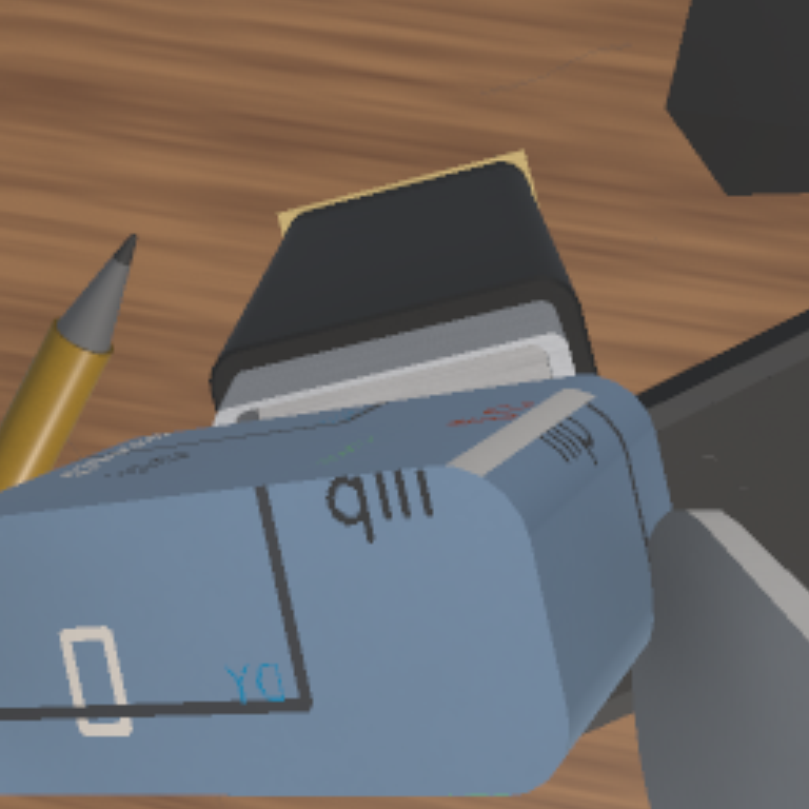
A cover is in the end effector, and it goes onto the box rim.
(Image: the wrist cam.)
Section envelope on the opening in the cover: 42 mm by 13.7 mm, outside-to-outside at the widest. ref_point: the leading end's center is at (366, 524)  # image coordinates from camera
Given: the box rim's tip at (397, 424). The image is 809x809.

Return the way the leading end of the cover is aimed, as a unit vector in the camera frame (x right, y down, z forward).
[0.50, -0.09, 0.86]

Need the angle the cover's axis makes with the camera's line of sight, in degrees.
29°

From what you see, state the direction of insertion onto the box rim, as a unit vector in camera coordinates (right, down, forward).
[0.15, -0.16, 0.97]

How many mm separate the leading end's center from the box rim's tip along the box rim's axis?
54.9 mm

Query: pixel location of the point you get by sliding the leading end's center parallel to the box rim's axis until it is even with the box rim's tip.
(387, 347)

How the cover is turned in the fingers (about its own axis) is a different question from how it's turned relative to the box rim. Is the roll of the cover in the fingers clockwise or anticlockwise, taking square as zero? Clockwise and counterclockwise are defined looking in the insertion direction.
Anticlockwise

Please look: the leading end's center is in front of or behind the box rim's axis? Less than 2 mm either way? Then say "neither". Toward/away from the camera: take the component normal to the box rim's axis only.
In front

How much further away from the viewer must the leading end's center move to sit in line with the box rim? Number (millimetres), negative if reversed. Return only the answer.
8.8

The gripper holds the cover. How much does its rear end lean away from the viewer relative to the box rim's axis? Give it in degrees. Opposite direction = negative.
-2

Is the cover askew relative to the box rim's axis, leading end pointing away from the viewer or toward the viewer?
Away

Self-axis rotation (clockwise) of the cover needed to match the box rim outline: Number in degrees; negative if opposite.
-1

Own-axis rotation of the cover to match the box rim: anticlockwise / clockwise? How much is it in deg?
Anticlockwise, 1°

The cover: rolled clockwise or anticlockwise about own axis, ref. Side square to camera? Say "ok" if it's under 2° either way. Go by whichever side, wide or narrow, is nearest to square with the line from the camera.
Clockwise

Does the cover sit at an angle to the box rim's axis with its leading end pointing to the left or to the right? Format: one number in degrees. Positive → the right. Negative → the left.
21

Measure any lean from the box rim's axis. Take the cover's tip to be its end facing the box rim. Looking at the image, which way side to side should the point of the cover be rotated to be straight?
Left

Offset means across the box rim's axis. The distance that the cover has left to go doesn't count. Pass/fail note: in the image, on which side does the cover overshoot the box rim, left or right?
Left

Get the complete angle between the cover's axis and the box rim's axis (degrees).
21°
